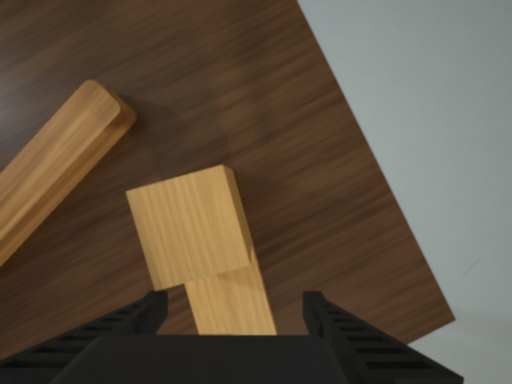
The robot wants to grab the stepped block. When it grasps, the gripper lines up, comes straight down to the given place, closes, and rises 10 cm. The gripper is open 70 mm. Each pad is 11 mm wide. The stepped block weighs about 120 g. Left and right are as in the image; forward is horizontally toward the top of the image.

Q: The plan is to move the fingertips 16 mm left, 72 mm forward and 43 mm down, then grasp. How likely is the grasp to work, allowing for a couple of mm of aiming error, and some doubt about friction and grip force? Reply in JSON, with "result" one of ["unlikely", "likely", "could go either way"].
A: {"result": "could go either way"}

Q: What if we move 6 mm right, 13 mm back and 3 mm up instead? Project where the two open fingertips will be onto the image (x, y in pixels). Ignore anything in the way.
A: (178, 330) and (314, 330)

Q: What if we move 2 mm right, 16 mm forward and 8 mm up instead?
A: (167, 279) and (310, 279)
